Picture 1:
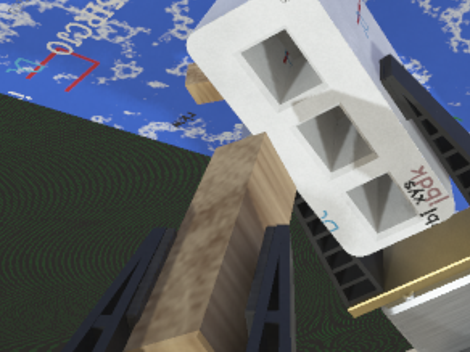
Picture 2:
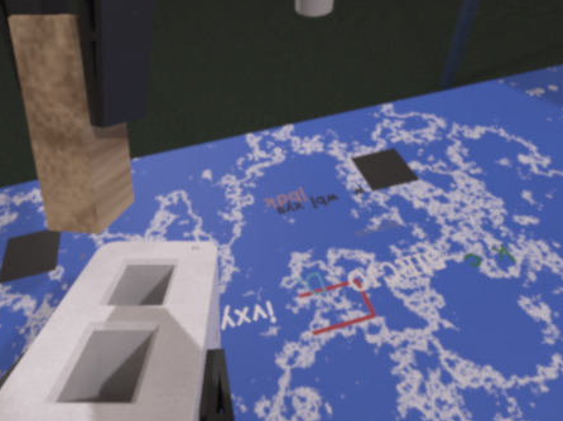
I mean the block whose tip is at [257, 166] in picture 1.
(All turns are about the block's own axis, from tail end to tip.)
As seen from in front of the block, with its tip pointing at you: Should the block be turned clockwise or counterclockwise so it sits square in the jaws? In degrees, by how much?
counterclockwise, 20 degrees

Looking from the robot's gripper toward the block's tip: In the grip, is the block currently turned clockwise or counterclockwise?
counterclockwise

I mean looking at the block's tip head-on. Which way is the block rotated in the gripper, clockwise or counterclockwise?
clockwise

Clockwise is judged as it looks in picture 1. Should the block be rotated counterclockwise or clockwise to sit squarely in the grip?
clockwise
